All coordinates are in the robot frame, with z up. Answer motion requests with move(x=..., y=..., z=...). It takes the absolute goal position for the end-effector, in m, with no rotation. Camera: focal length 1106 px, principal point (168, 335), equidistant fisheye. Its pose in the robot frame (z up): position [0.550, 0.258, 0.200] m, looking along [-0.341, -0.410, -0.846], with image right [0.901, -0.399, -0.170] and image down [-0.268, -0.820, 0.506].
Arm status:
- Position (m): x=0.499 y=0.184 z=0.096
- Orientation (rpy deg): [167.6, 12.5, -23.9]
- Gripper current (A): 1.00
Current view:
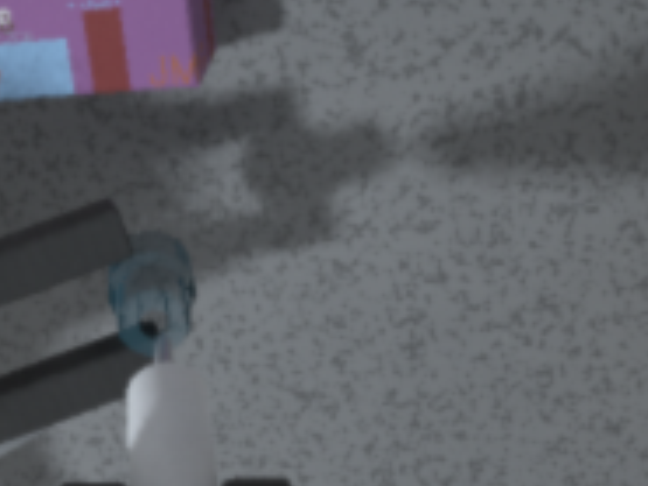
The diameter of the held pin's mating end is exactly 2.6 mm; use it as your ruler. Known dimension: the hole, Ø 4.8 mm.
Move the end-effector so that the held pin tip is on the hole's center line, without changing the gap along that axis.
move(x=0.498, y=0.184, z=0.096)

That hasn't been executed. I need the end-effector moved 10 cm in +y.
move(x=0.499, y=0.284, z=0.096)
